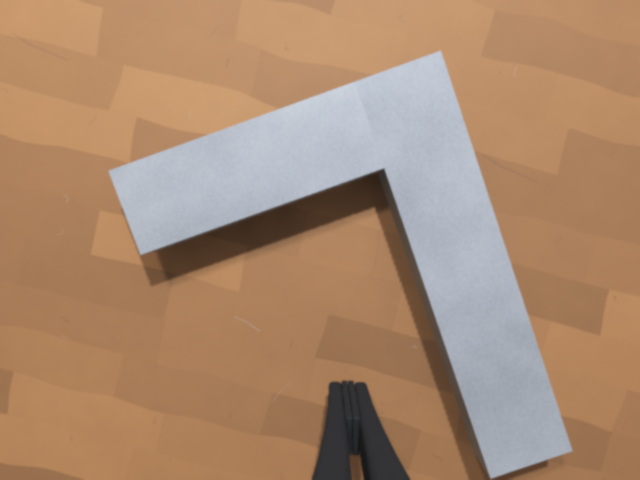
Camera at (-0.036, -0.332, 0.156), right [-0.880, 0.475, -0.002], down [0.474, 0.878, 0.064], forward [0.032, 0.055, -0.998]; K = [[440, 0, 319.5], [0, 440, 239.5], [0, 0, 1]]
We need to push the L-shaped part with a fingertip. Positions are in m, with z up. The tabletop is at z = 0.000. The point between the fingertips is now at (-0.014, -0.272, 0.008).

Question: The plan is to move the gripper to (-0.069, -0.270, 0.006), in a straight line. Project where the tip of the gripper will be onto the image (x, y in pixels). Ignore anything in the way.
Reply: (489, 324)

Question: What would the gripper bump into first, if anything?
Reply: The L-shaped part

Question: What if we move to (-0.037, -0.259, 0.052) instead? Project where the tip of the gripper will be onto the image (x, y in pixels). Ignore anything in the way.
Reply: (465, 471)

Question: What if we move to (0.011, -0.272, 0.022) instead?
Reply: (280, 451)

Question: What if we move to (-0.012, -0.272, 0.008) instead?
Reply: (342, 398)

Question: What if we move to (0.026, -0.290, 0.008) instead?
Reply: (219, 404)
